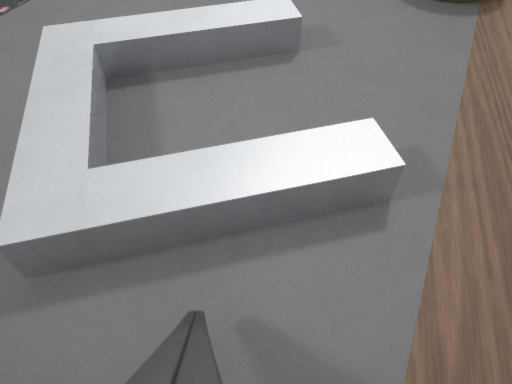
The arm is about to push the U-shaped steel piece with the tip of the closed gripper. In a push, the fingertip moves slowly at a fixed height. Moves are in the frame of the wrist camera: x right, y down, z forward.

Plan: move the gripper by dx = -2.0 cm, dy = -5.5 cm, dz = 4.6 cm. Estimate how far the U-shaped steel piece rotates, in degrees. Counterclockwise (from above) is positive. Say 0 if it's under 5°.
0
